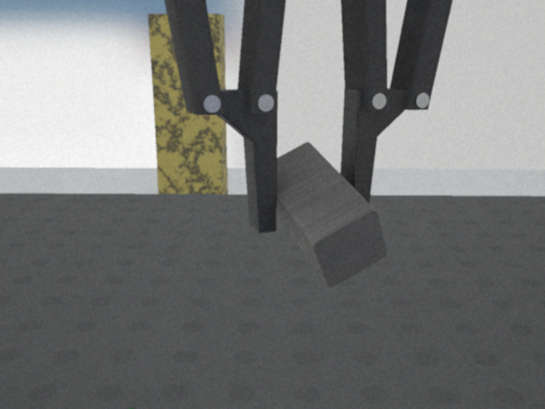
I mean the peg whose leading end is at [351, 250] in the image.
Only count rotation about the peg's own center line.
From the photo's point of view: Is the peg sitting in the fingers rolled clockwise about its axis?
no

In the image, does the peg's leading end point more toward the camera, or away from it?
toward

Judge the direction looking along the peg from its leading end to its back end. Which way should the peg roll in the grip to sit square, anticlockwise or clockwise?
clockwise
